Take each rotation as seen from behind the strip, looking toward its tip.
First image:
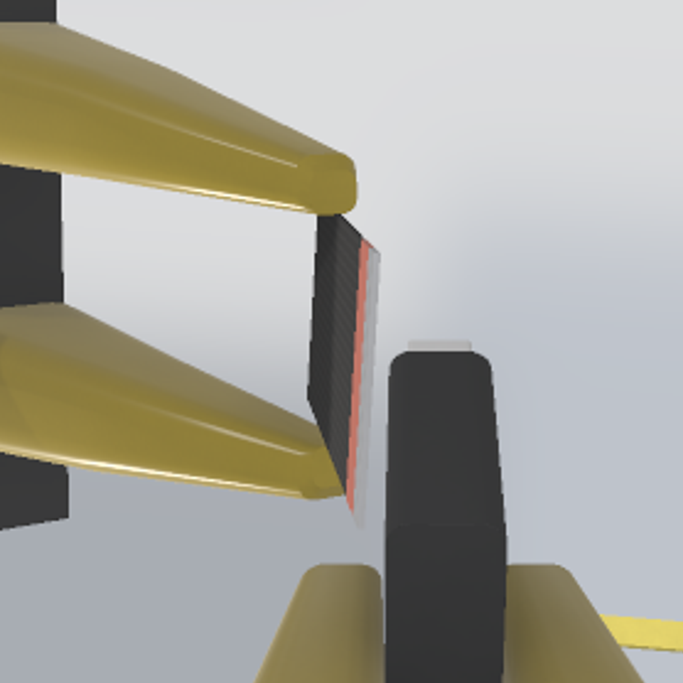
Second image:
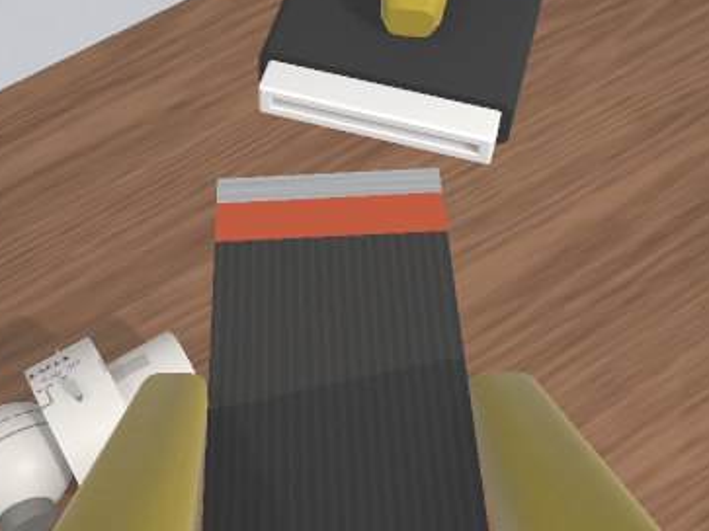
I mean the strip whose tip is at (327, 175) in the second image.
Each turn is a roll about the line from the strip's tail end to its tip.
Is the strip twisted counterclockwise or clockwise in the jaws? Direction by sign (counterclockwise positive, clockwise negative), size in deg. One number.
4
